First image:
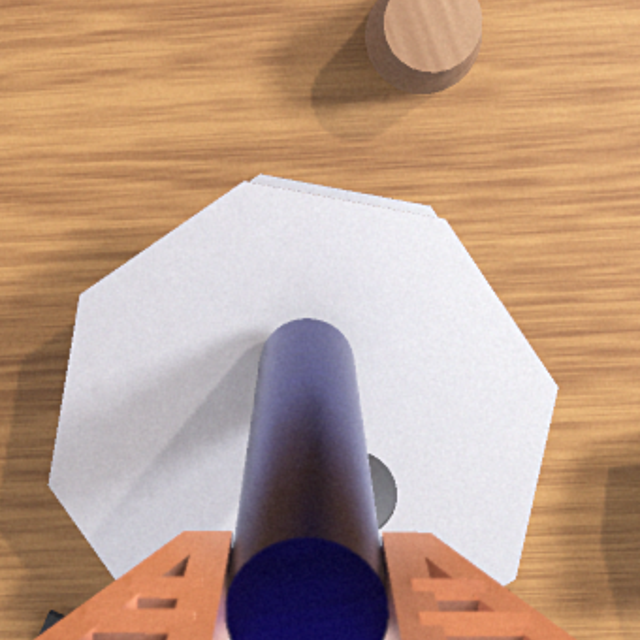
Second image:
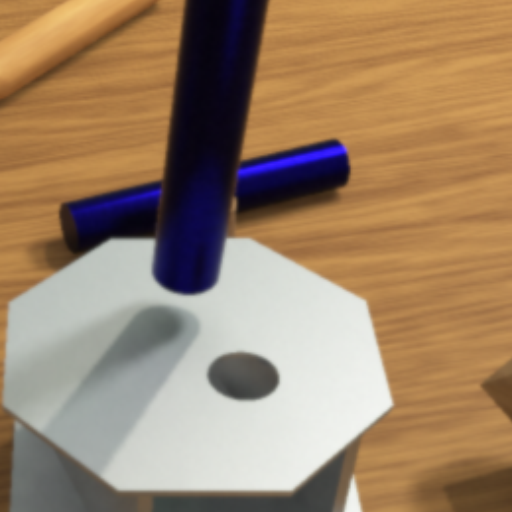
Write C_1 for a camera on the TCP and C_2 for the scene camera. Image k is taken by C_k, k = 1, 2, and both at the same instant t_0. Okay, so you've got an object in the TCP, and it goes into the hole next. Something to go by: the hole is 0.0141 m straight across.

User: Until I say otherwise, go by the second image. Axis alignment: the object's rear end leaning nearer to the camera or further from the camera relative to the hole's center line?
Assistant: nearer

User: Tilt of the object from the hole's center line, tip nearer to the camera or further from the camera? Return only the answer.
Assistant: further
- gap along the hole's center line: 9.8 mm
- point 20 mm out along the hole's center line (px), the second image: (253, 296)
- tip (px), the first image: (306, 364)
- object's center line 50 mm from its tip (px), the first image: (306, 486)
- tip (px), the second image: (185, 271)

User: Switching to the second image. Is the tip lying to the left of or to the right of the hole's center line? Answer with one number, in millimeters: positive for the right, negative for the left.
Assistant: -13.4
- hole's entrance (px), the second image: (243, 375)
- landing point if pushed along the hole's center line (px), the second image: (182, 308)
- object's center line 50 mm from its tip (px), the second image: (217, 57)
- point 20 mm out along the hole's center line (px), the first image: (351, 534)

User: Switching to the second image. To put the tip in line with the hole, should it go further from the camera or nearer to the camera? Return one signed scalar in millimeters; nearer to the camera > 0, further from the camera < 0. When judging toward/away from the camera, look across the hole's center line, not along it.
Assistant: 18.8

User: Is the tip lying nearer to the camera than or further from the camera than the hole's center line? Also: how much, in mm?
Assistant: further, 18.8 mm

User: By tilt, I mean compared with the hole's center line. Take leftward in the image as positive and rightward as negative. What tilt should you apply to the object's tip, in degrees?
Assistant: -3°
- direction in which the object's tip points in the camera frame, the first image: [0.03, -0.21, 0.98]
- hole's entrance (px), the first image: (351, 494)
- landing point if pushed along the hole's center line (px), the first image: (309, 353)
